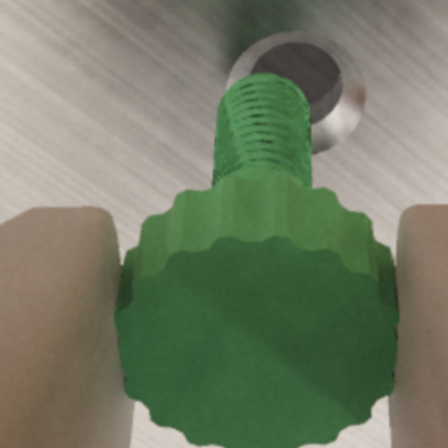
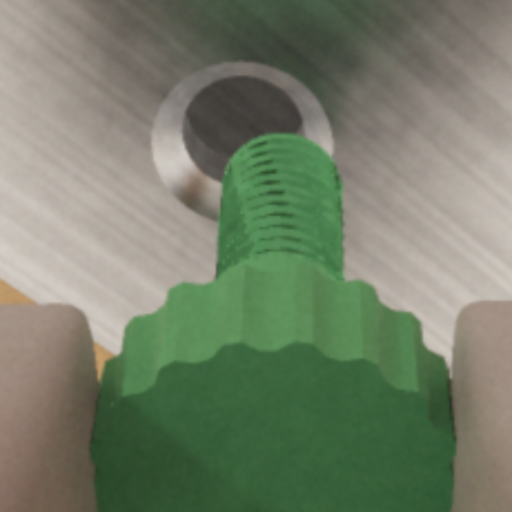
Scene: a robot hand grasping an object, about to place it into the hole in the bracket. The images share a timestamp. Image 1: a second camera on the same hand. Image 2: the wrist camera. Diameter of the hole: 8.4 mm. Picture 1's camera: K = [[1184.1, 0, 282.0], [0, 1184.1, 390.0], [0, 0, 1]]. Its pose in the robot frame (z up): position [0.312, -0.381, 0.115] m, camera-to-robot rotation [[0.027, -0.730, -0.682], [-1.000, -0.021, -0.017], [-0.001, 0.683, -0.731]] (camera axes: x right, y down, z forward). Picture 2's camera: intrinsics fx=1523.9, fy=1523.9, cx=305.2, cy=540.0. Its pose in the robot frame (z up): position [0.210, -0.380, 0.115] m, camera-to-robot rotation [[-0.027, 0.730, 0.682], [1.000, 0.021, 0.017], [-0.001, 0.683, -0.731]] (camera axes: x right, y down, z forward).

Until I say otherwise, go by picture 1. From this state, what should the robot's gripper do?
Shift the object 2.7 mm to the right and 0.6 mm away from the viewer. Then push it straight in.
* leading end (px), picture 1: [264, 113]
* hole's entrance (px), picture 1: [295, 96]
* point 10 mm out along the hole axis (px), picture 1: [296, 158]
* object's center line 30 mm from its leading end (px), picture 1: [258, 347]
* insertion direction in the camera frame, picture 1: [0.00, -0.68, 0.73]
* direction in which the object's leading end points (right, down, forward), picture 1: [0.00, -0.68, 0.73]
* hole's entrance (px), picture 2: [242, 147]
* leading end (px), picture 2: [282, 185]
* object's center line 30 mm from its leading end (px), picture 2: [274, 486]
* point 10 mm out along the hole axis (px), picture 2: [237, 226]
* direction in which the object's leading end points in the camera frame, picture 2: [0.00, -0.68, 0.73]
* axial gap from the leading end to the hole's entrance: 3.9 mm
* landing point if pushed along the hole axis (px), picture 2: [282, 155]
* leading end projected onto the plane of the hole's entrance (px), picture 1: [264, 90]
